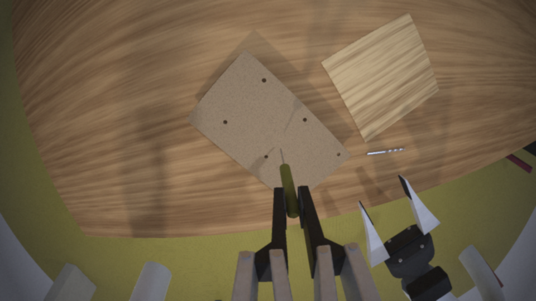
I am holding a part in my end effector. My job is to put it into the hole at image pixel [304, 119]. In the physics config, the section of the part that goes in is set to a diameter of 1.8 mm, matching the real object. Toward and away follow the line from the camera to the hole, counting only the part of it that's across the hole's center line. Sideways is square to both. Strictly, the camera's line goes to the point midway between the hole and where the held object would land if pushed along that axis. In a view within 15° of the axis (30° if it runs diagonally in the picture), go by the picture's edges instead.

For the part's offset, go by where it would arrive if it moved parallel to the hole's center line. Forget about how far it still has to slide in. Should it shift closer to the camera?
Yes
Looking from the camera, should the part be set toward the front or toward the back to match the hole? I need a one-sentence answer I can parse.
It should be set toward the front.
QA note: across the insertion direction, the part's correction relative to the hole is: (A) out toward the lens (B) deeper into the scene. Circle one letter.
A
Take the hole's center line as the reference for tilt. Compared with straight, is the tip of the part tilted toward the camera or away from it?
The tip is tilted 6.3° toward the camera.
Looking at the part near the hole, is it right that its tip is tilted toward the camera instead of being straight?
Yes
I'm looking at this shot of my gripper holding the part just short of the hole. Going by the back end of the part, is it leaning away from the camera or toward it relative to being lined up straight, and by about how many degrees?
Away from the camera, 6.3°
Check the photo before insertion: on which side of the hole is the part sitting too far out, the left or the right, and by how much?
The left, 33.5 mm
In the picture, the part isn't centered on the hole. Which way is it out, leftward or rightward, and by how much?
Leftward, 33.5 mm
